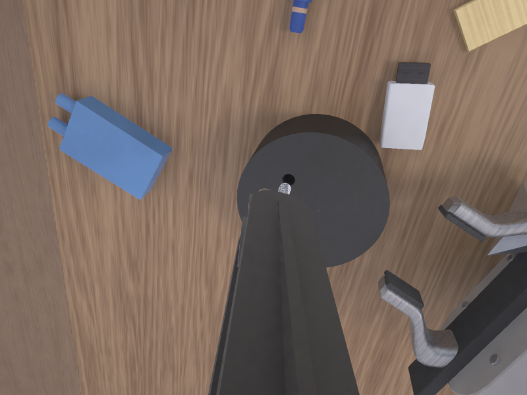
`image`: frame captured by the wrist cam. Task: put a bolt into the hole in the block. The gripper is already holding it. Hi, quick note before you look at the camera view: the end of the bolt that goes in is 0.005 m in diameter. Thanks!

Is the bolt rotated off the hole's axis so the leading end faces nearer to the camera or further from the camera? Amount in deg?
Hard to tell from this view: somewhere between 4° nearer and 27° further. I'd look again from closer, or from another side.
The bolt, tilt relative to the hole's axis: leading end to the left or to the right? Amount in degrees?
Hard to tell from this view: probably between 12° left and 16° right. I'd look again from closer, or from another side.
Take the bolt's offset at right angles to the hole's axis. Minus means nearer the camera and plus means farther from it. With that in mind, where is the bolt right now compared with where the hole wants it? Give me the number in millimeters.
-6.5 mm
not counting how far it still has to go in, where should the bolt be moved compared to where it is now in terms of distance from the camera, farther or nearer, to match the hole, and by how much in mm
farther, 6.5 mm
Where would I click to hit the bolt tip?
(285, 188)
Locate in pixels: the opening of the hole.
(288, 180)
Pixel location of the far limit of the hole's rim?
(286, 185)
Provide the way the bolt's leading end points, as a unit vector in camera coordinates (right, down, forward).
[0.18, -0.43, 0.88]
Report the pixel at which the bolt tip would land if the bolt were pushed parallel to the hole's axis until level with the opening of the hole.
(291, 167)
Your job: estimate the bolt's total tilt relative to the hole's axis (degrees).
0
